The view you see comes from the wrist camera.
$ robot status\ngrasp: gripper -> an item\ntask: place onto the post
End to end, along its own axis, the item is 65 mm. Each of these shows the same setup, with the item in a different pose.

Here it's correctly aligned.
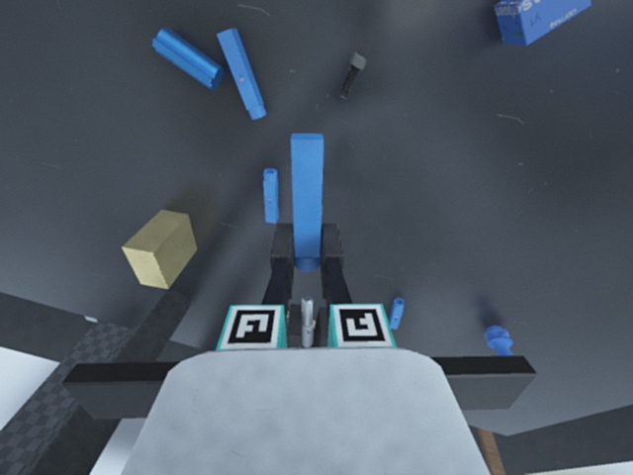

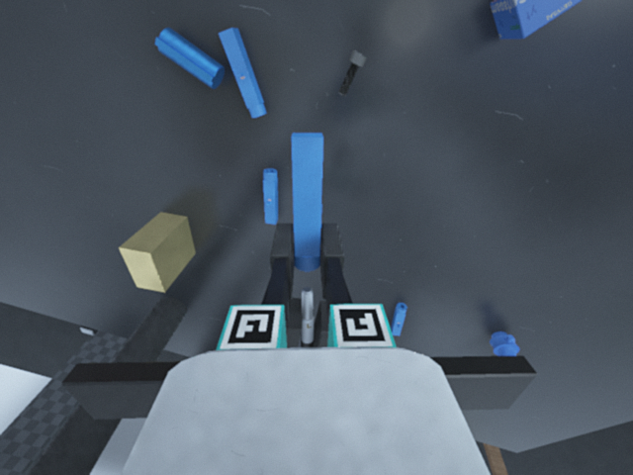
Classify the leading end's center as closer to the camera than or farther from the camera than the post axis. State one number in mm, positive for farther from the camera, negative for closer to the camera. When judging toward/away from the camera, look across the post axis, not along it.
0
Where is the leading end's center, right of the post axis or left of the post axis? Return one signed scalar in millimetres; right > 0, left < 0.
0
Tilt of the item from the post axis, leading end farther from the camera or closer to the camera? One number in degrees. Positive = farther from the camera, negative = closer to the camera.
0
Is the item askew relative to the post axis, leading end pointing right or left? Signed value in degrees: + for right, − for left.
0

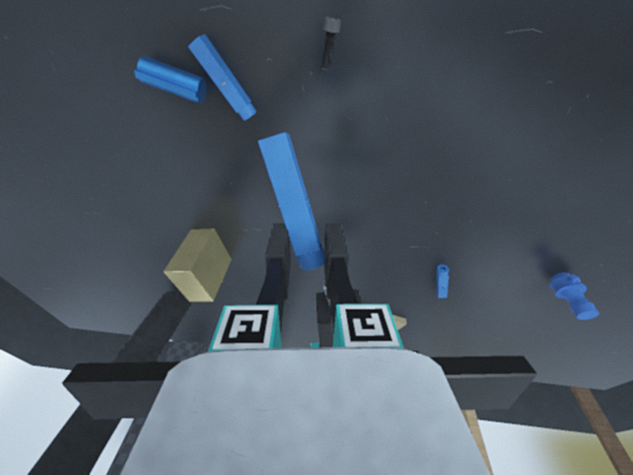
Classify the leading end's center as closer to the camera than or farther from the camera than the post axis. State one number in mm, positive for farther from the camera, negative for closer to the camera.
-2
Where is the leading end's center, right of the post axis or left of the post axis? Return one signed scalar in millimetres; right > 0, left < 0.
-4
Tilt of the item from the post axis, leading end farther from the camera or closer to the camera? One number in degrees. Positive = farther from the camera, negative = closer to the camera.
-17

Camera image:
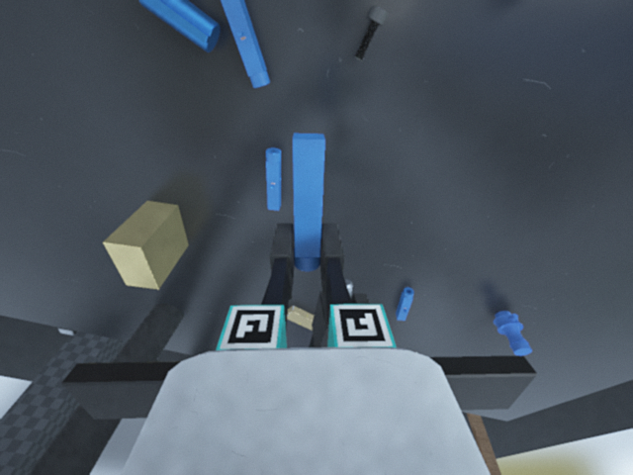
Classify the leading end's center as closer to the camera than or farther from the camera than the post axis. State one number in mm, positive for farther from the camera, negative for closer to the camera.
13
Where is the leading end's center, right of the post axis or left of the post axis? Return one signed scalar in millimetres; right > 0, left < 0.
-21
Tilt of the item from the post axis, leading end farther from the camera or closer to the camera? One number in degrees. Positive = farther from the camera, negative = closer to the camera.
-1
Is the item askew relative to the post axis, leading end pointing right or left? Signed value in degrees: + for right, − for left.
-1

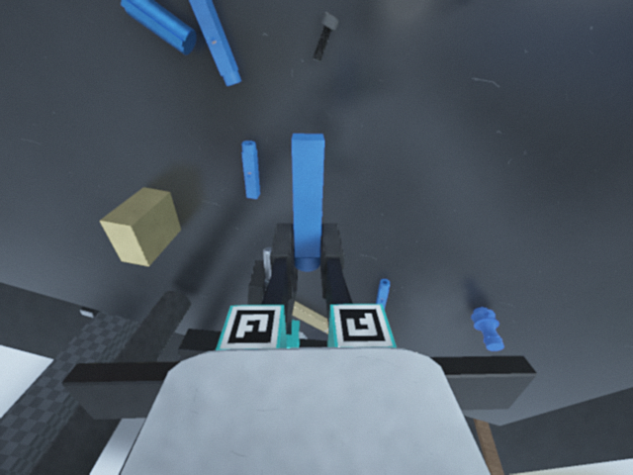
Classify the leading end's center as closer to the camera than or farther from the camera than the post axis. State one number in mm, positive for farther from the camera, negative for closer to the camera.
-16
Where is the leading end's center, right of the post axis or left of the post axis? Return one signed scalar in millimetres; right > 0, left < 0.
21
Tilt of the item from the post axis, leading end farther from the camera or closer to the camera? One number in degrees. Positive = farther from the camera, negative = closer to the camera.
1
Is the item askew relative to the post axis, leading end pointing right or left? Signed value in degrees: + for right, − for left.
0

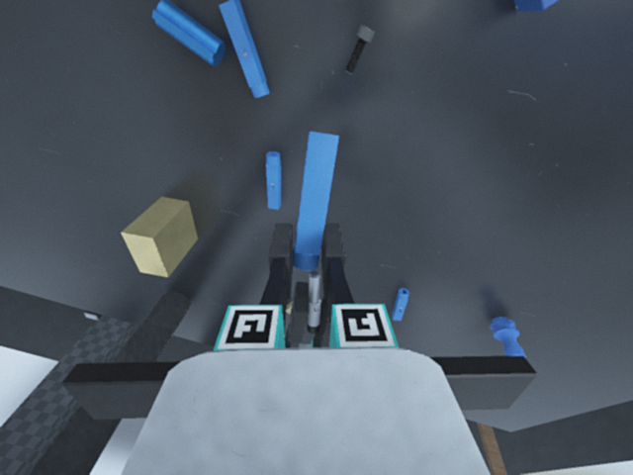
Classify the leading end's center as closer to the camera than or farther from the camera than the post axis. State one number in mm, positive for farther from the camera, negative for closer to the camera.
-4
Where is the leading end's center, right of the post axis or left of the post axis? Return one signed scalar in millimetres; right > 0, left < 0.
-5
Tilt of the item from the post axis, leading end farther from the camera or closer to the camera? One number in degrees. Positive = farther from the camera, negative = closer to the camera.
-12
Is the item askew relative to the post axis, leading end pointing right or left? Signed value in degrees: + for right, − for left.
-7

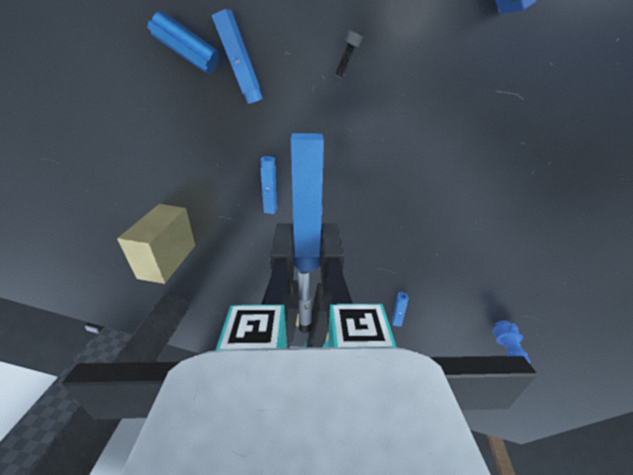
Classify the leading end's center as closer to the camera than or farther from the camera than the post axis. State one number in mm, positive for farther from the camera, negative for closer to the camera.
-3
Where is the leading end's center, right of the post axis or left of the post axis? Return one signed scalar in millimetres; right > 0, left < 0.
2
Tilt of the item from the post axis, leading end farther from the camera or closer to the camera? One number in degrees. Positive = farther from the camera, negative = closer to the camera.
2
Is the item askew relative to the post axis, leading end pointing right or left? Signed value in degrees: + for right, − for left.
-1
